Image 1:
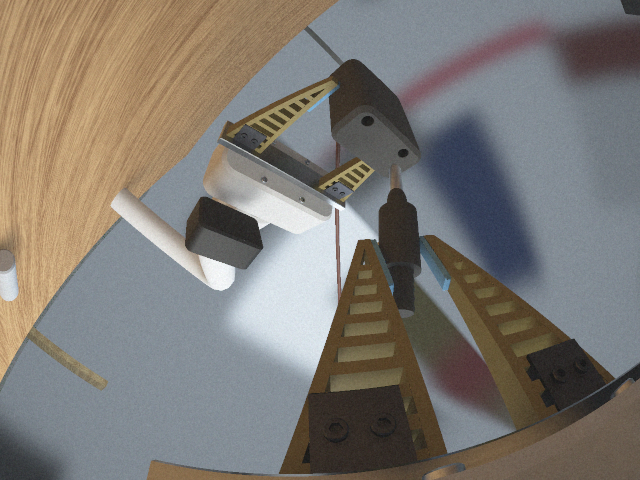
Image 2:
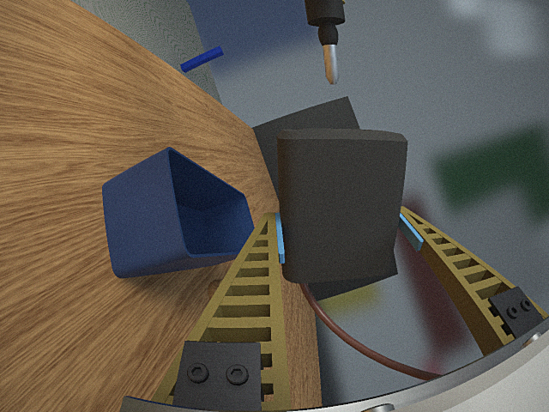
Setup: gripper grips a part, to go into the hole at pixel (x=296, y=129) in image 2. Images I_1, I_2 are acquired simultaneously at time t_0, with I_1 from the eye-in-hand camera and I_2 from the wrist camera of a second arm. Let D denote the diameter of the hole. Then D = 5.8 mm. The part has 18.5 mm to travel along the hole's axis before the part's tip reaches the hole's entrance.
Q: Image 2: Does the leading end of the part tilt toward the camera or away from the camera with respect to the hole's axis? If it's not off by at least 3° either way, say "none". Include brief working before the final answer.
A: Leading end at (333, 84)
30 mm back along its center line: (325, 15)
If it were straight, that would be at (330, 17)
The difference has a component of 2.9 px toward the camera
At about 0.9 px/mm, that's 2.9 / 0.9 = 3.2 mm
Its tail end leans asin(3.2 / 30) = 6° that way, so its leading end points away from the camera
=> away
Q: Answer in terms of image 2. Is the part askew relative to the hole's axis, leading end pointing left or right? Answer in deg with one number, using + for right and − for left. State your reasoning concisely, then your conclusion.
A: Leading end at (333, 84)
30 mm back along its center line: (325, 15)
If it were straight, that would be at (330, 17)
The difference has a component of 4.9 px left
At about 2.49 px/mm, that's 4.9 / 2.49 = 2.0 mm
Its tail end leans asin(2.0 / 30) = 4° that way, so its leading end points right
=> 4
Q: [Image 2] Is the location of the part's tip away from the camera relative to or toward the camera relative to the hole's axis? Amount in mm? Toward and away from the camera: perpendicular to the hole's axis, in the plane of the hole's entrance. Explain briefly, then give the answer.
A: Image 2: leading end at (333, 84), hole at (296, 129)
Image 1: leading end at (394, 165), hole at (367, 121)
Let g be the gap along the axis, d the offset away from image 2's camera, and s the offset to the right in image 2
s ≈ 15.1 mm
In image 2 it looks 18.6 mm out along the axis: 1.0 g + 0.05 d = 18.6
In image 1 it looks 7.4 mm across the axis (right is positive): 0.94 d + 0.33 s = 7.4
Solving: g = 18.5 mm, d = 2.6 mm
=> away, 2.6 mm
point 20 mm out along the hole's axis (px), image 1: (374, 148)
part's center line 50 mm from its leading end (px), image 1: (399, 266)
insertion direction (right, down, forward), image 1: [-0.02, -0.86, 0.51]
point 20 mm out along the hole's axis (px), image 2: (295, 80)
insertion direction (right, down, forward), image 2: [0.03, 0.93, 0.37]
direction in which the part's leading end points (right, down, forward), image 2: [0.12, 0.88, 0.46]
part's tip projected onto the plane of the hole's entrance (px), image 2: (334, 129)
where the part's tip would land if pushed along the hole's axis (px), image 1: (387, 139)
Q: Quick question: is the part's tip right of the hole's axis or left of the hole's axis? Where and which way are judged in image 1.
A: right
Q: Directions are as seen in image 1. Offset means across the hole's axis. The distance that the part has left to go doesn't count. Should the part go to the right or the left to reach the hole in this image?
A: The left
